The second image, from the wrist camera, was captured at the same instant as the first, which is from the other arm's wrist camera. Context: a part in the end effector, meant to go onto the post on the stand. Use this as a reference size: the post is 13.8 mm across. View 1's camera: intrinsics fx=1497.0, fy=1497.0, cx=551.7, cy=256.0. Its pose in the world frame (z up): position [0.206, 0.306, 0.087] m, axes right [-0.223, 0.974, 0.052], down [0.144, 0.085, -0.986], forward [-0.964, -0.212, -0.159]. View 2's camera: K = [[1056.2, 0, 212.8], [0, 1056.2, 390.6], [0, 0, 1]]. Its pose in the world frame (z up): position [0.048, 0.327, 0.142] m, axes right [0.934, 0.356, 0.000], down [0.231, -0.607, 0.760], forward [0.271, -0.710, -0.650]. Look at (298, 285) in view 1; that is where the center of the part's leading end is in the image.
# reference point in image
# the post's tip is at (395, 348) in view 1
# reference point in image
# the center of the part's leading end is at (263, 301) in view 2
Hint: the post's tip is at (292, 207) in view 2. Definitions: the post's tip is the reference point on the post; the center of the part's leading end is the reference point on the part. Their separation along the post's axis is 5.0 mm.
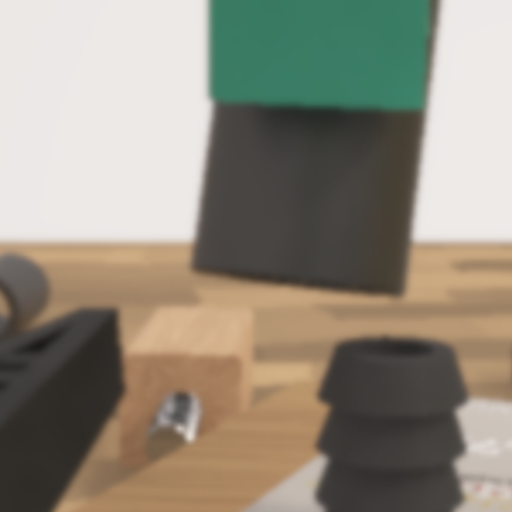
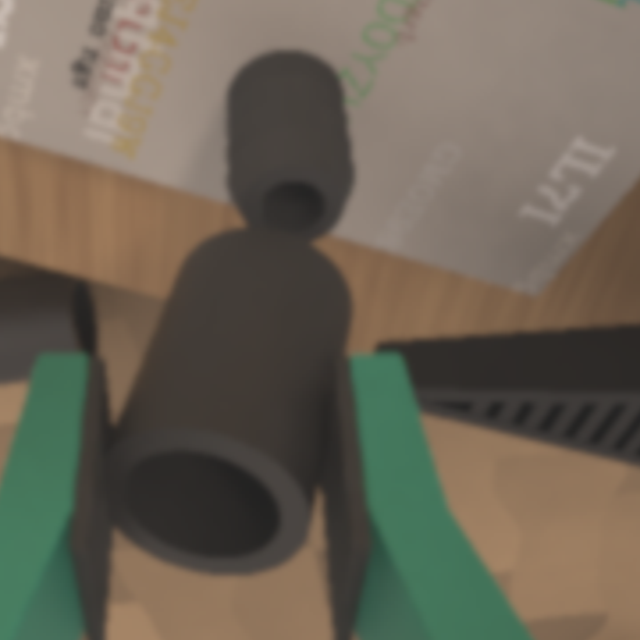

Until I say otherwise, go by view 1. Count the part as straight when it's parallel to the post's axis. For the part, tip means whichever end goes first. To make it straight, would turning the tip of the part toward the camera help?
No
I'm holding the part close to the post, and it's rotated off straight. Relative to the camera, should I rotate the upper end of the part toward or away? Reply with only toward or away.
toward
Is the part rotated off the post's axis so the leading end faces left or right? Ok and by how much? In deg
5 deg left
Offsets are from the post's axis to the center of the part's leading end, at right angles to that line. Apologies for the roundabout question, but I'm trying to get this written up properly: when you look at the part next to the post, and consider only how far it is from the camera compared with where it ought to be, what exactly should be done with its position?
Move it closer to the camera
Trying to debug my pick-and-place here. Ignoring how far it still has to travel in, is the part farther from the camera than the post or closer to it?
Farther
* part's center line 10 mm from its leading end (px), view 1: (312, 175)
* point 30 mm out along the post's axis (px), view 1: (407, 8)
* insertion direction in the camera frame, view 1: [-0.05, 0.99, 0.16]
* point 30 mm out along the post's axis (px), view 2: (310, 435)
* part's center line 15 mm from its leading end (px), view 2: (234, 396)
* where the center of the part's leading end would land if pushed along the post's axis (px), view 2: (262, 269)
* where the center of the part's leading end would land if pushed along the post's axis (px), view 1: (297, 339)
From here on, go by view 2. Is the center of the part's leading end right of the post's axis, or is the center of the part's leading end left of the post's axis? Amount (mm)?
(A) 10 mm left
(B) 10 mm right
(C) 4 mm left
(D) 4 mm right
C
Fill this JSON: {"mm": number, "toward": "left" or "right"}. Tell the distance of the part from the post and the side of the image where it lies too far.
{"mm": 4, "toward": "left"}
